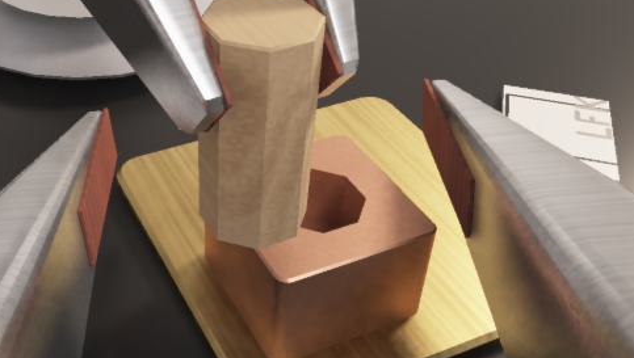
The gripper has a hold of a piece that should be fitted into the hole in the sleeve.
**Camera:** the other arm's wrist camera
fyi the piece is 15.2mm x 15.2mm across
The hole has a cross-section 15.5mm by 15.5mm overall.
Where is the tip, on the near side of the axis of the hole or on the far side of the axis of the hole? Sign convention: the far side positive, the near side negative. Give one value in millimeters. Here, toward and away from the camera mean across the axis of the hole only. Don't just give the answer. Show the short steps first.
Tip at [252, 213], hole at [316, 199]
Gap along the axis ≈ 6.0 mm
Pushed straight in, it lands at [251, 242]
Its miss has a component of 48.6 px to the near side
Scale that way ≈ 4.11 px/mm
Offset = 48.6 / 4.11 = 11.8 mm
Final answer: -11.8

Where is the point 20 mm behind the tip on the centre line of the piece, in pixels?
[257, 105]

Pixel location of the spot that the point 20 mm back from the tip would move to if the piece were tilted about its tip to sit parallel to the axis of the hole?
[257, 105]

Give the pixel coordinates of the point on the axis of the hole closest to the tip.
[319, 171]
